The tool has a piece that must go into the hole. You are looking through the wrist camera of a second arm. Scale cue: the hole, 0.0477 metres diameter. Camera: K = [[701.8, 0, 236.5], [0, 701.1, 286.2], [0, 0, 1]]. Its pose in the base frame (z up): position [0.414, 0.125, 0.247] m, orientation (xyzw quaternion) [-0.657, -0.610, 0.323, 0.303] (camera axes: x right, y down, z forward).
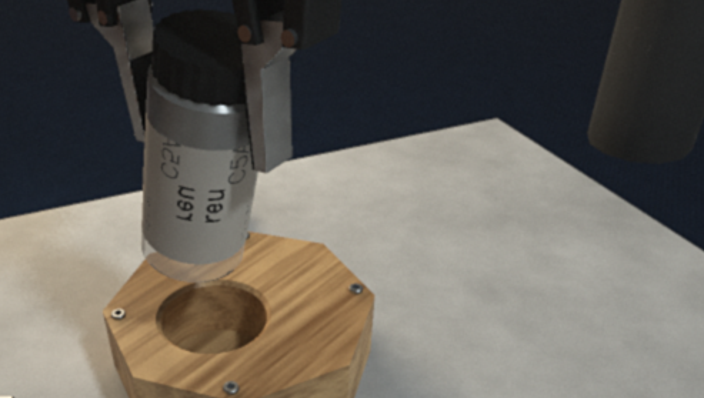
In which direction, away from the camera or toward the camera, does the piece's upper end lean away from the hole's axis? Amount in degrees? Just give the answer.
Toward, 9.5°
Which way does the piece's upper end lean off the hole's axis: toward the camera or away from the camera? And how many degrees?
Toward, 9.5°
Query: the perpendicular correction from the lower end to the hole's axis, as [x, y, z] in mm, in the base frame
[-6.0, 5.7, 0.0]
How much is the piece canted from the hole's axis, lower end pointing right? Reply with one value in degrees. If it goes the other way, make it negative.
-9.5
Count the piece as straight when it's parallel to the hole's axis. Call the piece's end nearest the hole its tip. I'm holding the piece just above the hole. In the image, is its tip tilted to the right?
No
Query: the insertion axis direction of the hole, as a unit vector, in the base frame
[0.00, 0.00, -1.00]
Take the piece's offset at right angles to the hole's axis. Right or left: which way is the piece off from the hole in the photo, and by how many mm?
Left, 6.1 mm
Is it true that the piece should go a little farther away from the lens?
Yes
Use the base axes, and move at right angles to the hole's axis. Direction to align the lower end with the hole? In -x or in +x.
-x
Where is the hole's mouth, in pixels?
(213, 314)
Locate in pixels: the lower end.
(192, 249)
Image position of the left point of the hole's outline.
(160, 320)
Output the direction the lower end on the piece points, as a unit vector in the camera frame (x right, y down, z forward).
[-0.13, 0.69, 0.71]
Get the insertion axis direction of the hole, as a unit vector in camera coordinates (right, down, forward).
[0.05, 0.79, 0.61]
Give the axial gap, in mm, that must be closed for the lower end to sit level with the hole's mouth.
39.6 mm
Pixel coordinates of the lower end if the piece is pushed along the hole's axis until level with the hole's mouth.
(200, 324)
